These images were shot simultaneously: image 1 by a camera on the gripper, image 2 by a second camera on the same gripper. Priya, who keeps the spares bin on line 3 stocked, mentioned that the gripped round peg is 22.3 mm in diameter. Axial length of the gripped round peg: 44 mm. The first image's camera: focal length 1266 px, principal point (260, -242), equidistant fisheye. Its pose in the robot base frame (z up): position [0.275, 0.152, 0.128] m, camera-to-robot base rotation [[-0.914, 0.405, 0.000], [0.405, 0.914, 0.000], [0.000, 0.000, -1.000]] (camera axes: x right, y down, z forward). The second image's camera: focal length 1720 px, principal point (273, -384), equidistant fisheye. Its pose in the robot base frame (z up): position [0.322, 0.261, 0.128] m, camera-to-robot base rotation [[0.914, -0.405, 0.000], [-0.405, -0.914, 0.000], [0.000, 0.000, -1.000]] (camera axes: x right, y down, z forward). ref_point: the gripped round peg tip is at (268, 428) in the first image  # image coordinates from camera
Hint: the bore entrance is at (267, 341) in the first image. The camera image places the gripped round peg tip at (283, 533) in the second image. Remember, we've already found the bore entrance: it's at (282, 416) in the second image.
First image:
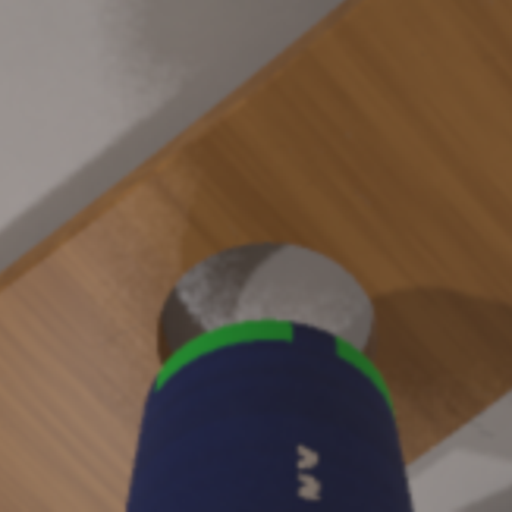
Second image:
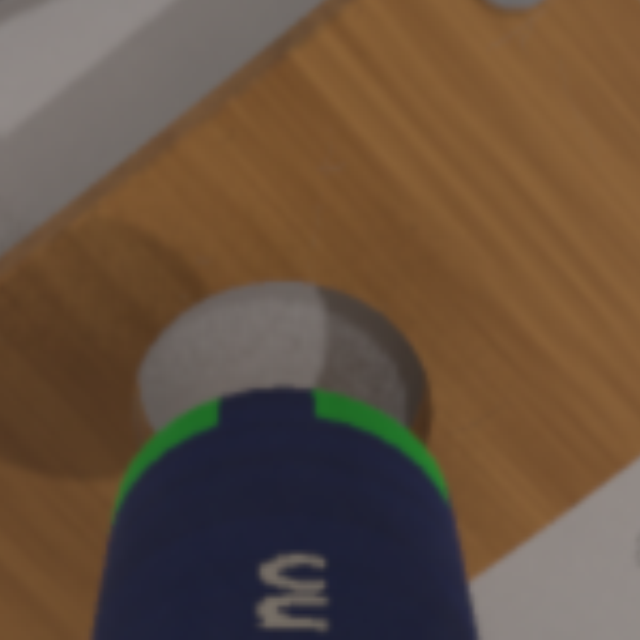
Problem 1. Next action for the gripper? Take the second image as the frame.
It's lined up and straight, so slide it straight in.
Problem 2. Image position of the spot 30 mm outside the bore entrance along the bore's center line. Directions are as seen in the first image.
(269, 500)
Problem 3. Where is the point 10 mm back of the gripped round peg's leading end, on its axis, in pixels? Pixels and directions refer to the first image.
(269, 487)
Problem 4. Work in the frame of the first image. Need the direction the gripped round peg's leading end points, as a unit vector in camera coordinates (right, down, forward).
[0.00, 0.00, 1.00]
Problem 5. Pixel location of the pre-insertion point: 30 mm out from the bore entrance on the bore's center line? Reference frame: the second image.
(284, 632)
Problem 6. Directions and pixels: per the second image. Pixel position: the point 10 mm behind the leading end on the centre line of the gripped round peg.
(284, 614)
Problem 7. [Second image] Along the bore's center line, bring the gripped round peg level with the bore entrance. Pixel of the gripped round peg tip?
(282, 416)
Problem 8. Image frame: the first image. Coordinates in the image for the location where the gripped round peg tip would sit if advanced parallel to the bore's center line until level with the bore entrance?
(267, 341)
